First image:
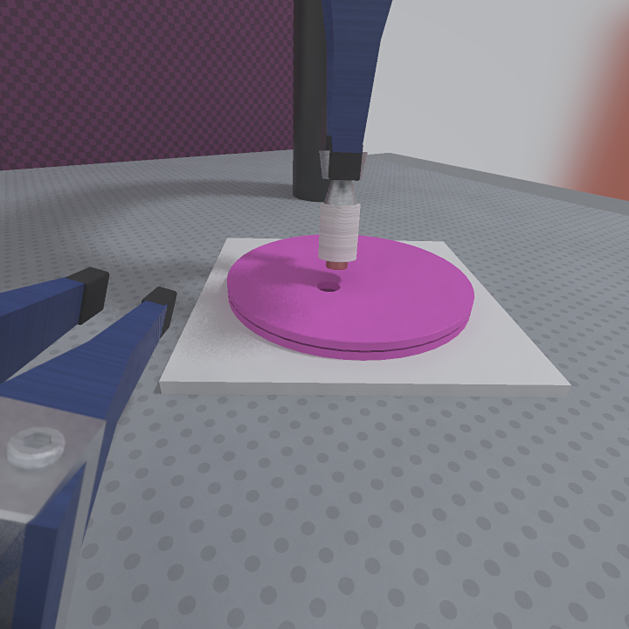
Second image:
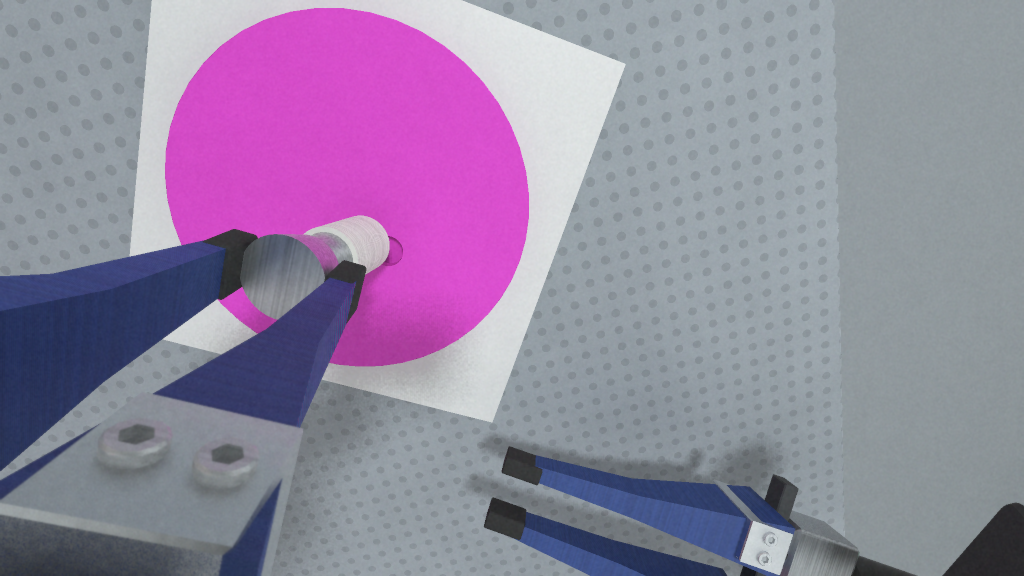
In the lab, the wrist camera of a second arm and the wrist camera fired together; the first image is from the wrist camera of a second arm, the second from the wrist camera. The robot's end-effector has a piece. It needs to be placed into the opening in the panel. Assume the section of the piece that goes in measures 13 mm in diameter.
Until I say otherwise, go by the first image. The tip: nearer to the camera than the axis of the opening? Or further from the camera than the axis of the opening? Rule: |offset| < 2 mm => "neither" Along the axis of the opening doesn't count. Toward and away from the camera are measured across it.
Further
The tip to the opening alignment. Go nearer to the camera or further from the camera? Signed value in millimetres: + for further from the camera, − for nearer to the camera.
-7.9
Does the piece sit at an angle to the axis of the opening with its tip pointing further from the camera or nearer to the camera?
Nearer
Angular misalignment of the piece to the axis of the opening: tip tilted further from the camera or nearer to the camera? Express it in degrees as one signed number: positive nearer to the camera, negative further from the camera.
10
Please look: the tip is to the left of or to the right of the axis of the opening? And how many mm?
4.2 mm right
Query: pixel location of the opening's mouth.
[328, 286]
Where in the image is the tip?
[336, 267]
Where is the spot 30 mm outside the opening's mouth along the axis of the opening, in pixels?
[331, 238]
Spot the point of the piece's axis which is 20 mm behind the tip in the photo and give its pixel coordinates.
[338, 234]
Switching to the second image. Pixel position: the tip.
[368, 240]
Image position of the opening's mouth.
[387, 251]
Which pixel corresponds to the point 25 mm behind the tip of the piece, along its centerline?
[342, 252]
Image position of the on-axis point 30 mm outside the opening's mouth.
[372, 271]
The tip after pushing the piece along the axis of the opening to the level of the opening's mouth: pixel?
[373, 235]
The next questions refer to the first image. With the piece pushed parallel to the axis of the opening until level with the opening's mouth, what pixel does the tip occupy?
[335, 281]
